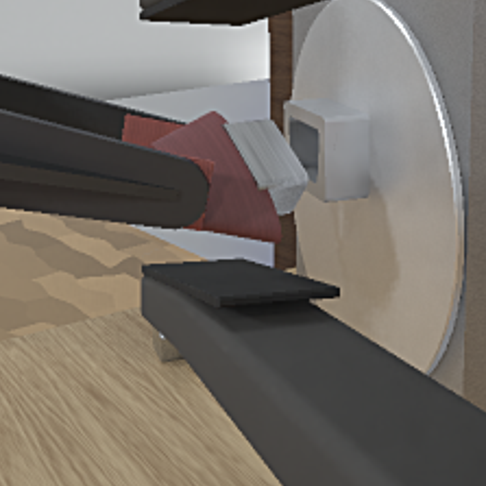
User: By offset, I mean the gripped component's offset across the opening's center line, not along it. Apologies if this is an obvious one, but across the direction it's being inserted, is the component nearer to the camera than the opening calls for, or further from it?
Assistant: nearer

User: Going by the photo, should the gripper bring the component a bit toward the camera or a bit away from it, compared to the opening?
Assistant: A bit away from the camera, 19.7 mm.

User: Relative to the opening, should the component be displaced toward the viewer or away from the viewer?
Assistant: Away from the viewer

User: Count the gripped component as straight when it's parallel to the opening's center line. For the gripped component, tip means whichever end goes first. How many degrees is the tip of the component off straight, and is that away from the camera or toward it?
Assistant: 10°, away from the camera

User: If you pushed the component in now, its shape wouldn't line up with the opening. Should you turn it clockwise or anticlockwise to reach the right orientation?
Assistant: Turn it anticlockwise.

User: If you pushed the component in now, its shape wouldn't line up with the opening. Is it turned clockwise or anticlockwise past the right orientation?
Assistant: It's turned clockwise past it.

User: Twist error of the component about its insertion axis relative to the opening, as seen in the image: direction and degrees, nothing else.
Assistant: clockwise 32°

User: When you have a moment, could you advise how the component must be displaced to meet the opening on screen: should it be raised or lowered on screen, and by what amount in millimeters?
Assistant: Raised, 5.2 mm

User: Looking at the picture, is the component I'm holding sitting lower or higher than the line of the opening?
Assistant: lower

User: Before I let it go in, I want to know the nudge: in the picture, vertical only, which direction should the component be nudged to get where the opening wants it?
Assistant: Up
